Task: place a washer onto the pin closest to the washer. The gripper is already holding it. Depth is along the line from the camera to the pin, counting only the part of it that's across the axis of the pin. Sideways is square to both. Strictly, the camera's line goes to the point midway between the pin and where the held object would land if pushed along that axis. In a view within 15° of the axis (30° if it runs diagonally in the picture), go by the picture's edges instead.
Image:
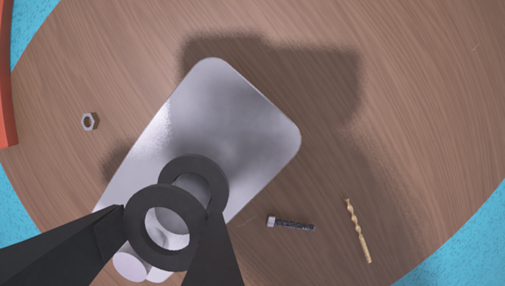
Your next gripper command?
Tilt the washer's rear end 5 degrees to the right and 5 degrees away from the viewer, pivoting on its leading end. Move the washer 4.7 mm toward the viewer. Then slide it straight on.
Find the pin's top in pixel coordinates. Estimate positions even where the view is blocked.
(176, 214)
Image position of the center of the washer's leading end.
(168, 227)
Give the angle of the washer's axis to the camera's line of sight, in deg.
33
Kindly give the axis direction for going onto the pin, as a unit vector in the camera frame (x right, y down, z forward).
[0.02, -0.18, 0.98]
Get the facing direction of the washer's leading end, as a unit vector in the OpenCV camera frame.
[0.04, -0.06, 1.00]
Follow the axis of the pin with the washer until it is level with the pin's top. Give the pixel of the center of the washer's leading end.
(170, 223)
